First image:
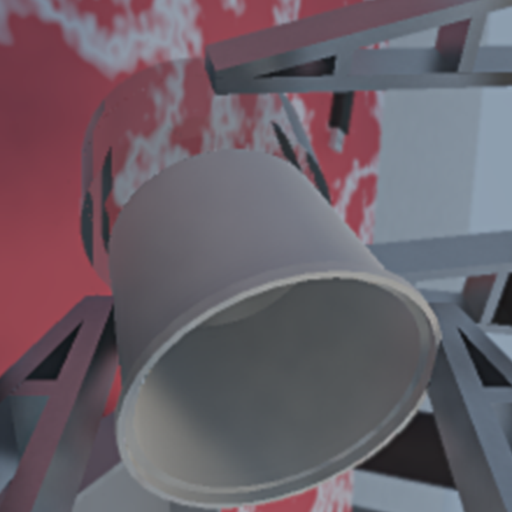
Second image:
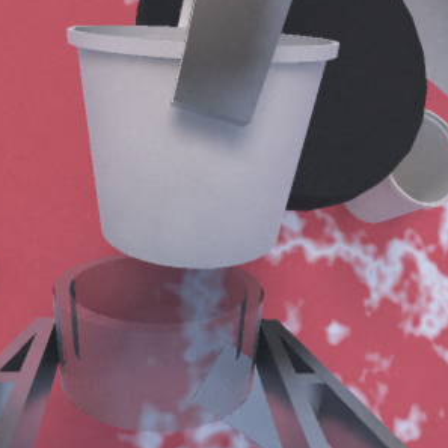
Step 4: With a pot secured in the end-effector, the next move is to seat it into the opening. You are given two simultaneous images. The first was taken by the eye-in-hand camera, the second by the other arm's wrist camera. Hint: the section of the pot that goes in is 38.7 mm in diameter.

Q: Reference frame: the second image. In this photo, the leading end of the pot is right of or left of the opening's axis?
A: right
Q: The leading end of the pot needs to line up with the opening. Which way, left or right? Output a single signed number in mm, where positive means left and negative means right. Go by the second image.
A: 6.5
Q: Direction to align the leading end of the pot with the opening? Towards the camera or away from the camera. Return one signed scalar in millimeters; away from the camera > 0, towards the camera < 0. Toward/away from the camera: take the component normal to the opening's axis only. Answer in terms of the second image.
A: -0.4
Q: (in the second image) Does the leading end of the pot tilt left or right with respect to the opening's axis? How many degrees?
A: left, 1.0°
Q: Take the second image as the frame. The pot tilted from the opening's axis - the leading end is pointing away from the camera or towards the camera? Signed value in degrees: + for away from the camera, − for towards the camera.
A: 7.8
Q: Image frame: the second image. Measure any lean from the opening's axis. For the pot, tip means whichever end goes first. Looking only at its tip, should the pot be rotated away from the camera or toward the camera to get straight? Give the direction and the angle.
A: Toward the camera, 7.8°
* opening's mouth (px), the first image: [210, 228]
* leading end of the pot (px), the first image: [220, 245]
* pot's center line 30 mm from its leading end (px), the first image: [273, 367]
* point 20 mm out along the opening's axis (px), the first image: [224, 297]
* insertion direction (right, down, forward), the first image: [-0.21, -0.65, 0.73]
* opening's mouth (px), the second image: [158, 284]
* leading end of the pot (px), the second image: [189, 227]
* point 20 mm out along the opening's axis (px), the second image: [160, 198]
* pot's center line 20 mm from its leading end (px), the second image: [195, 134]
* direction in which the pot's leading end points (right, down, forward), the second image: [-0.04, 0.83, 0.56]
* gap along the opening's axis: 13.7 mm
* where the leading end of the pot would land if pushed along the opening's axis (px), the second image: [186, 284]
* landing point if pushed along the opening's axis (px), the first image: [210, 200]
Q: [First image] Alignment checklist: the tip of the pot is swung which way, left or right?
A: left
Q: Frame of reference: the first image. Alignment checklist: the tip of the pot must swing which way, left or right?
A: right
